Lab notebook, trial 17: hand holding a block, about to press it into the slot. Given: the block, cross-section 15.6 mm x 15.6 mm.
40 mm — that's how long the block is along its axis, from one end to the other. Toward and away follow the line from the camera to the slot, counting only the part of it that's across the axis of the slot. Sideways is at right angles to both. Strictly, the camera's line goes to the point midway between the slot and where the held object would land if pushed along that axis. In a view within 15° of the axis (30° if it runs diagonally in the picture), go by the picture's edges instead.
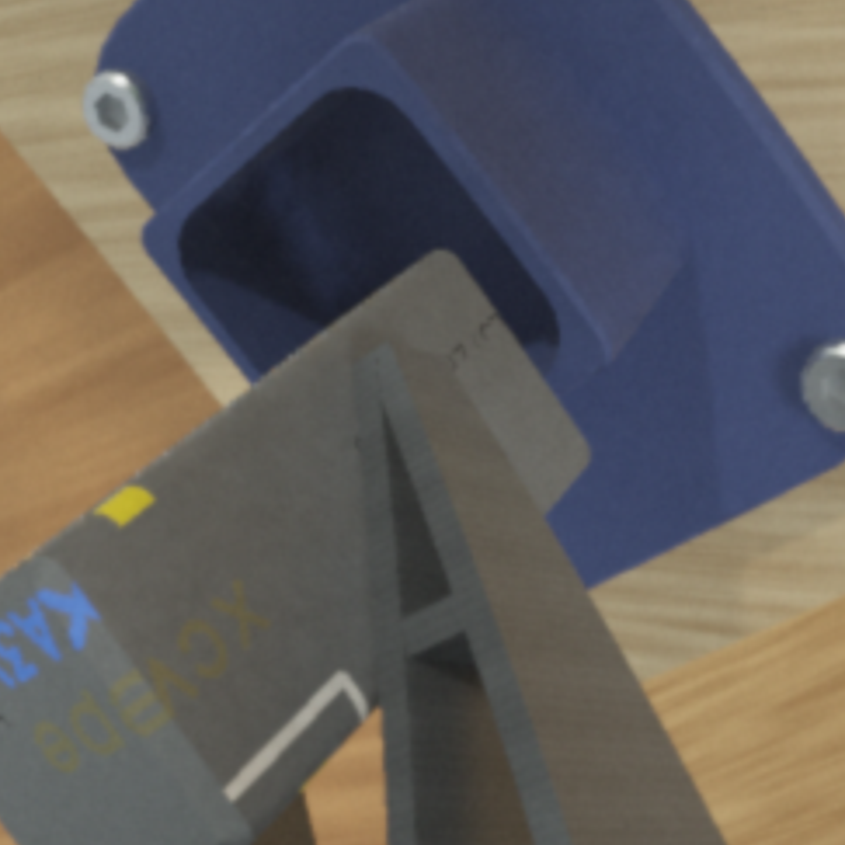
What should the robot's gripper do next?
Tilt the block's tail end 2.6° toward the bottom of the picture, pivoting on its tip. Move the block 8.5 mm toward the top of the picture. Then guide it straight in.
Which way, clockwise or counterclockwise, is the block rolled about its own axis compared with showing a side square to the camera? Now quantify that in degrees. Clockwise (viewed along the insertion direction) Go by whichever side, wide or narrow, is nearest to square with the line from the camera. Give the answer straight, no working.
8.6° clockwise
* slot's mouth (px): [359, 292]
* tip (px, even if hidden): [442, 400]
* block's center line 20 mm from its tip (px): [276, 553]
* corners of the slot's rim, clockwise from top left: [155, 243], [361, 59], [587, 351], [352, 495]
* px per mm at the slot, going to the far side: 12.6
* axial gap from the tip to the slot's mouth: 2.2 mm
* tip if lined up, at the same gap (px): [344, 305]
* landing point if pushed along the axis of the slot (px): [456, 385]
